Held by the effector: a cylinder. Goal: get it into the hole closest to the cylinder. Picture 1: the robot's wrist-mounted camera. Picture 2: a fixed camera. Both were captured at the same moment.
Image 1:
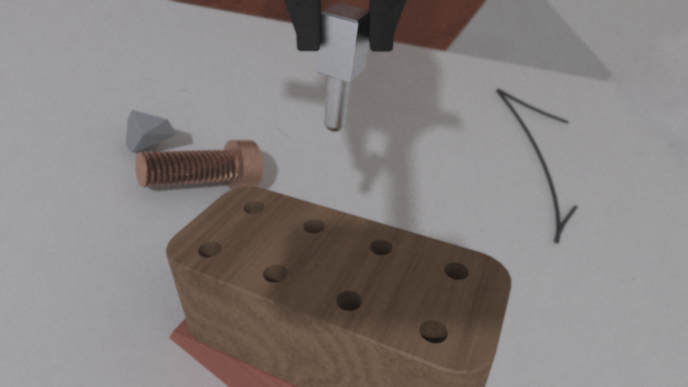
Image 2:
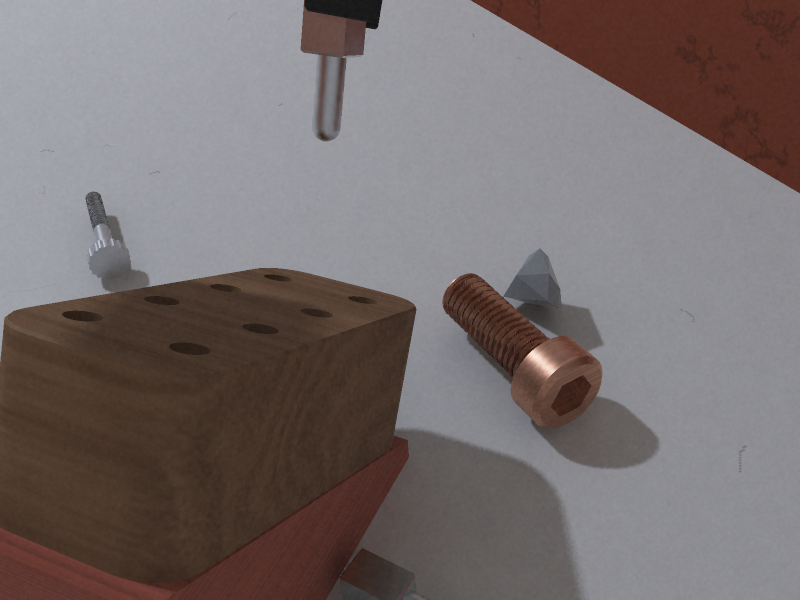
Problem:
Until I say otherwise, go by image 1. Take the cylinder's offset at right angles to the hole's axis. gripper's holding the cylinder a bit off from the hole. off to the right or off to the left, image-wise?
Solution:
to the right
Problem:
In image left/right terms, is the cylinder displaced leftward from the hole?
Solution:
No
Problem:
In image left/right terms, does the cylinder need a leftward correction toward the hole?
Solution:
Yes
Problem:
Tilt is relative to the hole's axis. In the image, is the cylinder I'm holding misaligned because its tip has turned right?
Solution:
No
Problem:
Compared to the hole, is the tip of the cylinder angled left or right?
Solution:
Left.
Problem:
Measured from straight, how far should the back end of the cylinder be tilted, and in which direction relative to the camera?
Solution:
4°, away from the camera
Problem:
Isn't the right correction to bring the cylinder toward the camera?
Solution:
No
